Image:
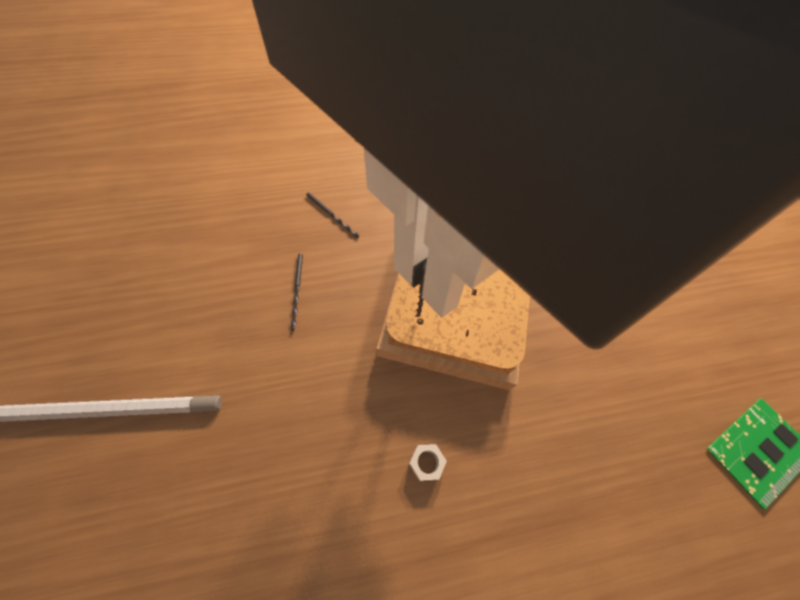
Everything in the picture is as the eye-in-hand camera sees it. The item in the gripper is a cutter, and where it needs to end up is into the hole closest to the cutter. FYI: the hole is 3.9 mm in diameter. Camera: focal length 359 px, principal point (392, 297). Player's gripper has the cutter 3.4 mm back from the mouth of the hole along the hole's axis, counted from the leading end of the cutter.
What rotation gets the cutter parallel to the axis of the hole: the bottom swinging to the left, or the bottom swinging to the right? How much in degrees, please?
0.9° left

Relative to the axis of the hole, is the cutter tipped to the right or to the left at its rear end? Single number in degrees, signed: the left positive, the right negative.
+0.9

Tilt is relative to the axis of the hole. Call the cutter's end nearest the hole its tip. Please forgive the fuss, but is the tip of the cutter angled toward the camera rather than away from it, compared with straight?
No

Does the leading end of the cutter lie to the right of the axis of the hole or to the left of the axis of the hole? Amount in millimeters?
2.1 mm left

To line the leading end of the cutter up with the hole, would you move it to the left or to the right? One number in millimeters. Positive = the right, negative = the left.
+2.1

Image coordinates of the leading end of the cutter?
(417, 315)

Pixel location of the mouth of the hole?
(420, 321)

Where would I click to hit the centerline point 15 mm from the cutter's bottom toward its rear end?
(419, 305)

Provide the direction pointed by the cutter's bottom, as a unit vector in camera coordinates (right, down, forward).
[0.00, 0.40, 0.91]

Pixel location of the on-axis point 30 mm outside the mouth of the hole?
(426, 296)

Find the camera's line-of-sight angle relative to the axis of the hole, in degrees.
24.1

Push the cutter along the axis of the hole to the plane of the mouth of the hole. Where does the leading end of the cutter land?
(417, 318)
